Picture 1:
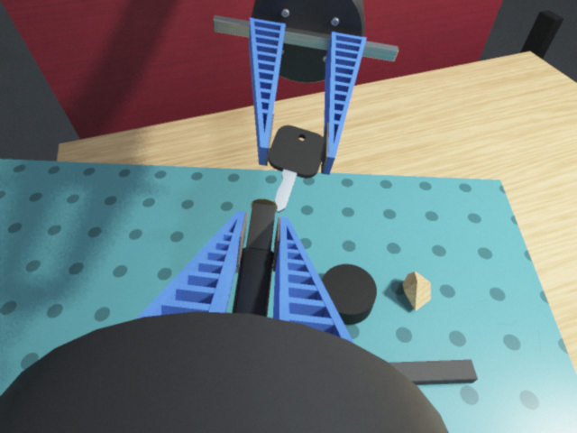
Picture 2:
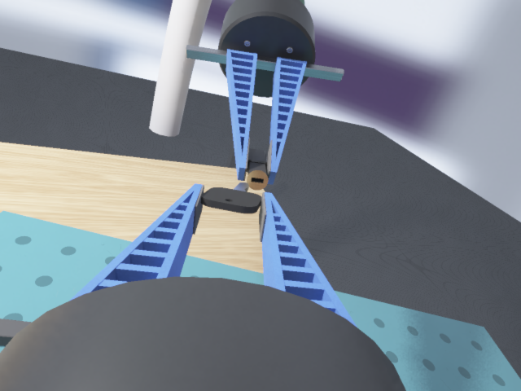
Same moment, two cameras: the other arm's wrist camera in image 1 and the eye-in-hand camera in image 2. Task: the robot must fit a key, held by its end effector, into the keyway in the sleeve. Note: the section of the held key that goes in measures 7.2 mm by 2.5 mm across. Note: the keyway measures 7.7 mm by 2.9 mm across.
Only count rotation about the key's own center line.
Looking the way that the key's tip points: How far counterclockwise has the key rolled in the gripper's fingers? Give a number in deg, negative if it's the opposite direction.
-1
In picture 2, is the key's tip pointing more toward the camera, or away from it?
Away
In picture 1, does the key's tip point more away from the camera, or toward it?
Toward
